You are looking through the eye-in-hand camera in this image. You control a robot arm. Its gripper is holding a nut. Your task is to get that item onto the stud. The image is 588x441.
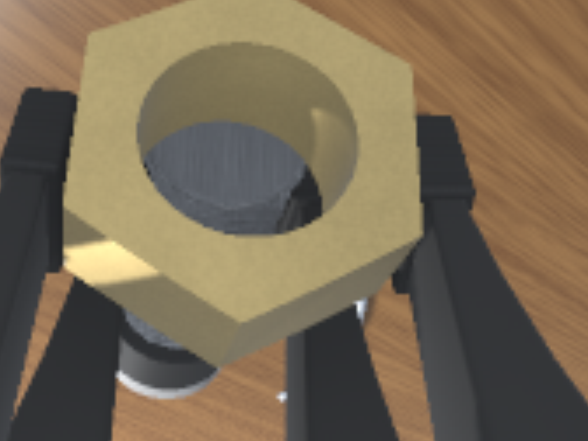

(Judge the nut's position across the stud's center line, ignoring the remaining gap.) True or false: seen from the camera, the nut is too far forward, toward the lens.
True
